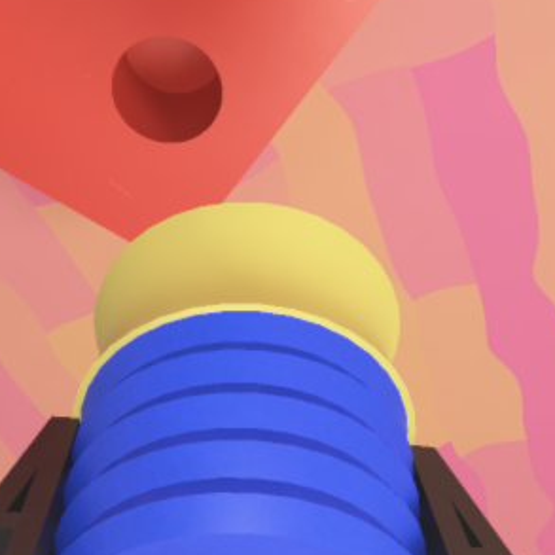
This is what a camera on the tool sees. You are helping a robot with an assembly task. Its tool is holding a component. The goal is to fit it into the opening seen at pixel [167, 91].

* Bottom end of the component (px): [249, 245]
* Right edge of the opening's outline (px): [222, 98]
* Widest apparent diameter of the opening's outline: 113 px
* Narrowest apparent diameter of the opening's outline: 105 px
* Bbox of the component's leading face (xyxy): [199, 202, 298, 286]
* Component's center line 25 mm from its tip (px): [246, 336]
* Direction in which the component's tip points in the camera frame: [0.02, -0.72, 0.69]
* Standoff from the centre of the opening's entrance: 57.6 mm
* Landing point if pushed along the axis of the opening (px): [253, 95]
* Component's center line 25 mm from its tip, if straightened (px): [246, 336]
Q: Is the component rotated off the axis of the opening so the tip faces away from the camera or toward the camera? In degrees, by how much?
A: 0°
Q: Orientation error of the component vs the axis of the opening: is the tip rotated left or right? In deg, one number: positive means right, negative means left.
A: 0
